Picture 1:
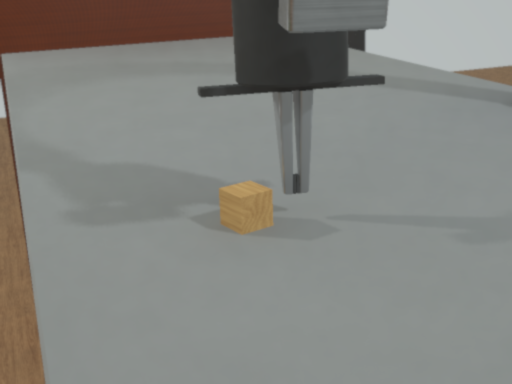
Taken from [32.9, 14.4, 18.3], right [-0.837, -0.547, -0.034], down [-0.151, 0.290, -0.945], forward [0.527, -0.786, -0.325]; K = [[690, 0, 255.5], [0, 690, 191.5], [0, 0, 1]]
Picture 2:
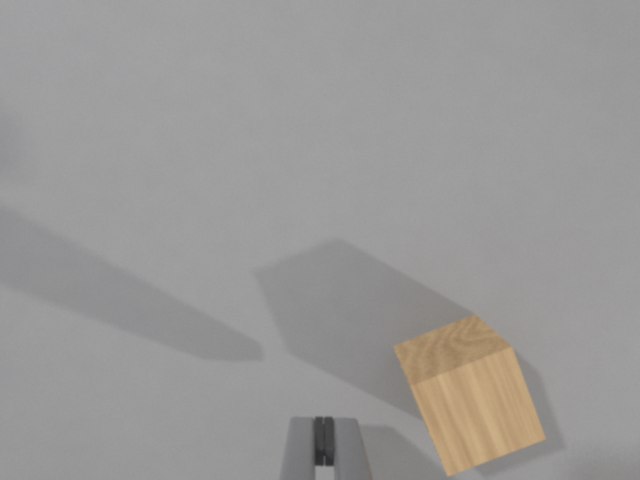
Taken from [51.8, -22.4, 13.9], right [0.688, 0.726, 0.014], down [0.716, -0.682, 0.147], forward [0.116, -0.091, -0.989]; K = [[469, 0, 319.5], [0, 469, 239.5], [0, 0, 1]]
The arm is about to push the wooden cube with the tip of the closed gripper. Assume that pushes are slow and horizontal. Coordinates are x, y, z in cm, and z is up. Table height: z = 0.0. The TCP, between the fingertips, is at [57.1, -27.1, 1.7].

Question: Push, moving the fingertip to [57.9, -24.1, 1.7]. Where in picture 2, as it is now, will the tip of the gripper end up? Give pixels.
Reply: [421, 374]

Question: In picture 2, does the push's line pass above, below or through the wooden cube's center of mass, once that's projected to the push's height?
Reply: Above it

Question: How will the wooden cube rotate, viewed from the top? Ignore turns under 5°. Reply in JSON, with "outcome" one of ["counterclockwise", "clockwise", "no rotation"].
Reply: {"outcome": "clockwise"}

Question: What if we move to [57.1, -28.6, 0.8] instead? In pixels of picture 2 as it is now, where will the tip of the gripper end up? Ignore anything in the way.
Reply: [285, 441]
